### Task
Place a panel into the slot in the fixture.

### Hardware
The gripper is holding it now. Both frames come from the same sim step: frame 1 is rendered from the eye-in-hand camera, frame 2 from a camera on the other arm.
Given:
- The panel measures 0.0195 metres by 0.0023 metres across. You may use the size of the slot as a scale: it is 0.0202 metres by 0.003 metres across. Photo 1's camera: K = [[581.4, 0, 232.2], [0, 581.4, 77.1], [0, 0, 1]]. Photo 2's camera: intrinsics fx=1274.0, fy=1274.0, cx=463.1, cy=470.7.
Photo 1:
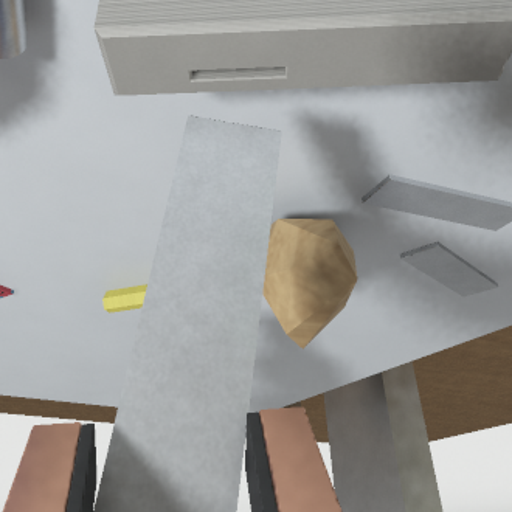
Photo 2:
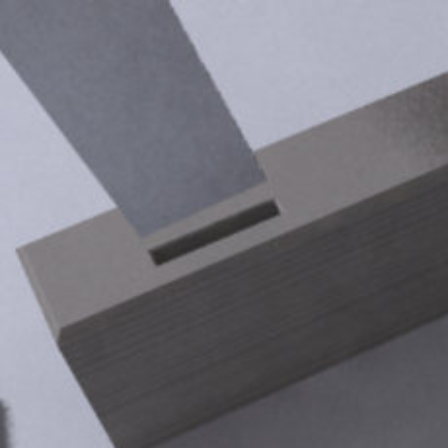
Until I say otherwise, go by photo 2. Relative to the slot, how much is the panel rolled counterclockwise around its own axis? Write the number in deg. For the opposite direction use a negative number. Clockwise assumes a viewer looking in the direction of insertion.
-6.6

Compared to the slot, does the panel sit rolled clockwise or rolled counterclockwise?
clockwise

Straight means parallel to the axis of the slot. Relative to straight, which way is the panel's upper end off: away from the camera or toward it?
Its upper end is off toward the camera.

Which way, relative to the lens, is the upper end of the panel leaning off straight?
Toward the lens

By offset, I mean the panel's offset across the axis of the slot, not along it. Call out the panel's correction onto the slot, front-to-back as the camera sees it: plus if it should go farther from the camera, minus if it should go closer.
+4.2 mm

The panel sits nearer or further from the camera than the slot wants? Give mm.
Nearer, 4.2 mm.

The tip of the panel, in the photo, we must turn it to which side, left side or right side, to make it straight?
left

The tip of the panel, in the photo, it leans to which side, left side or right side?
right
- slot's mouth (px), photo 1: (238, 74)
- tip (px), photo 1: (234, 125)
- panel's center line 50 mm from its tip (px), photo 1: (186, 394)
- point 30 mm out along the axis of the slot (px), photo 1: (242, 200)
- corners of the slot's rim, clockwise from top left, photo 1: (190, 71), (286, 67), (285, 77), (191, 80)
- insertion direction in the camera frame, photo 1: [-0.02, -0.76, 0.65]
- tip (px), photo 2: (202, 204)
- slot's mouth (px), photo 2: (216, 231)
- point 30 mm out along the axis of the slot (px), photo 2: (162, 75)
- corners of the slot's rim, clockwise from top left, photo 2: (149, 251), (274, 199), (281, 212), (156, 264)
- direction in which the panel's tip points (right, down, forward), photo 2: [0.19, 0.40, 0.90]
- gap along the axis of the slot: 10.4 mm
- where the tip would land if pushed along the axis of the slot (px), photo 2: (219, 253)
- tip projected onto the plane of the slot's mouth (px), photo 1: (233, 87)

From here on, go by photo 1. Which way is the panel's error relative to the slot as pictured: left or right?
Left

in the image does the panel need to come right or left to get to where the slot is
right
